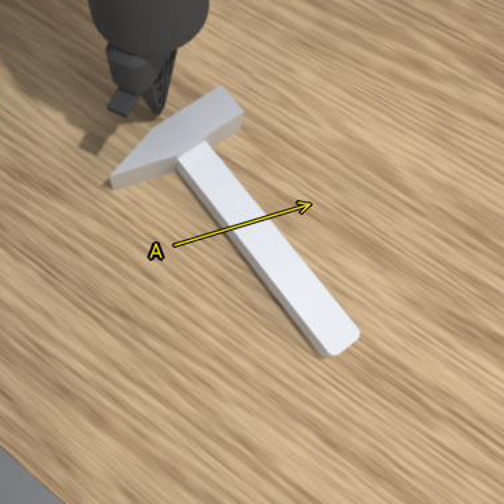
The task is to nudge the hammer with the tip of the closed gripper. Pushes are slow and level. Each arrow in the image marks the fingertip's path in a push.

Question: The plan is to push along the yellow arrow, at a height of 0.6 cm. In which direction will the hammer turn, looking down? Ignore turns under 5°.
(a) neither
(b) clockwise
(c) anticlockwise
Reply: c
